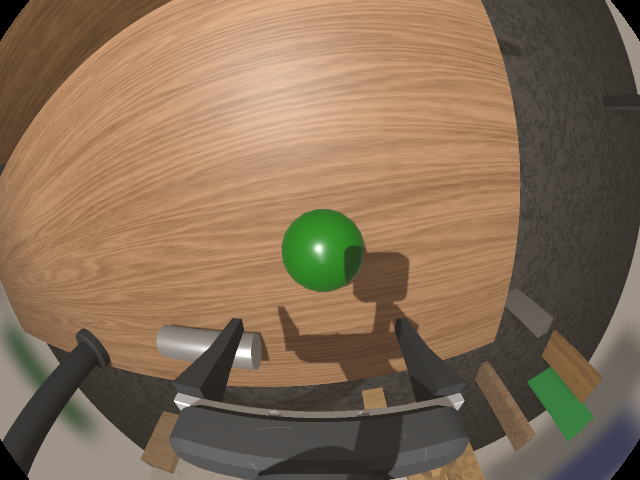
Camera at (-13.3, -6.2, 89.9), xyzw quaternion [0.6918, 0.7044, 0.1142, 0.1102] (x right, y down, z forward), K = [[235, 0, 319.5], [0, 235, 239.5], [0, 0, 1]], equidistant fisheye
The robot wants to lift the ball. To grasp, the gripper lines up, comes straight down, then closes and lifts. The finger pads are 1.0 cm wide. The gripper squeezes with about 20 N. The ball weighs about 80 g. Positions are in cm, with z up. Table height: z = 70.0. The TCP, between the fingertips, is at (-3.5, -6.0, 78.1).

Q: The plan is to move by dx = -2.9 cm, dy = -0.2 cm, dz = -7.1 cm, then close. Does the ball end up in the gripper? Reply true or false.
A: true
